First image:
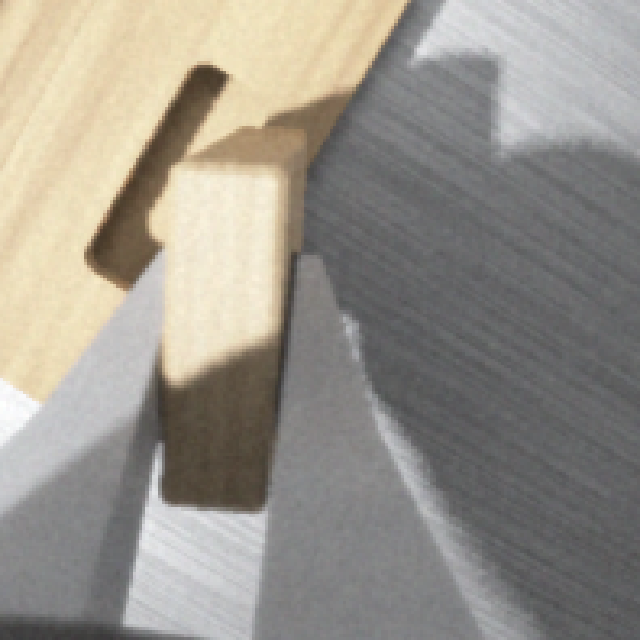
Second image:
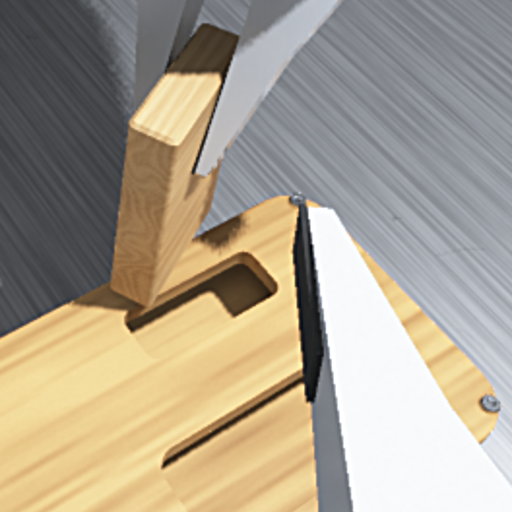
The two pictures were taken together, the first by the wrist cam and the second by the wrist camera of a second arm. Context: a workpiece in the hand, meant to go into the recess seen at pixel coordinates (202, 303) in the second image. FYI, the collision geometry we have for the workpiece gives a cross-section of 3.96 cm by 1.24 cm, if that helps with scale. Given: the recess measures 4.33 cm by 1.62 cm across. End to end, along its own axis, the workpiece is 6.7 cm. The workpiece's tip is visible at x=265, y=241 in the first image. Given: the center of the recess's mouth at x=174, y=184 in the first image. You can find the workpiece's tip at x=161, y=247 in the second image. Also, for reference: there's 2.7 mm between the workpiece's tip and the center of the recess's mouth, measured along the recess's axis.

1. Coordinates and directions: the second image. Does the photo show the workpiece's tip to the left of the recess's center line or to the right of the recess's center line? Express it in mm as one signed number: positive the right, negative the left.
-13.8

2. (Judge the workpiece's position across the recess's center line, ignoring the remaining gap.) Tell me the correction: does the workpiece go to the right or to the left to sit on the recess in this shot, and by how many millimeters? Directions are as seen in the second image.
To the right, 13.8 millimeters

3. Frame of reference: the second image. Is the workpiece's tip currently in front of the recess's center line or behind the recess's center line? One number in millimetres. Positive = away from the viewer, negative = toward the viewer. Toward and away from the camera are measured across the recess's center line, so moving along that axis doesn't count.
13.0

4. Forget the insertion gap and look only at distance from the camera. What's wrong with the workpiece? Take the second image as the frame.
Too far from the camera.

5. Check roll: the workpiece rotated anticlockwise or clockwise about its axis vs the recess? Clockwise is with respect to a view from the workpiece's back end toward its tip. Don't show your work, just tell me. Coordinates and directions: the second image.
Anticlockwise
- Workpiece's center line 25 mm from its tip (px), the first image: x=253, y=270
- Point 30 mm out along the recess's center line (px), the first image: x=140, y=207
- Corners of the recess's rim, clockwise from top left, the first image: x=197, y=54, x=276, y=102, x=152, y=309, x=77, y=262
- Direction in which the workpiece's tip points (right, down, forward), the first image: [0.11, -0.11, 0.99]
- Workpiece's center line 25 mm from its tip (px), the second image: x=171, y=191
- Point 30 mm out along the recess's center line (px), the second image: x=218, y=238
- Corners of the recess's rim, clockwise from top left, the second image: x=118, y=316, x=246, y=247, x=283, y=289, x=153, y=363
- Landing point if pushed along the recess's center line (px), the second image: x=160, y=253
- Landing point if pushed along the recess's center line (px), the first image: x=266, y=238
